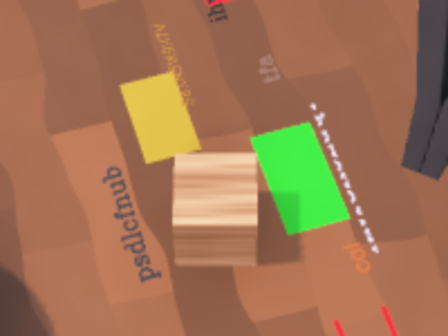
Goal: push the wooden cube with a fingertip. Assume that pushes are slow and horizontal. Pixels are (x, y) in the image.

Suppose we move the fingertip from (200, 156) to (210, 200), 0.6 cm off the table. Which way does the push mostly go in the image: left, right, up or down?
down

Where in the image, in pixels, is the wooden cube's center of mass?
(215, 210)

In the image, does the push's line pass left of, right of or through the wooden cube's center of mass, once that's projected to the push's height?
Through it

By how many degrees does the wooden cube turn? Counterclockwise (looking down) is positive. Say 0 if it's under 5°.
0
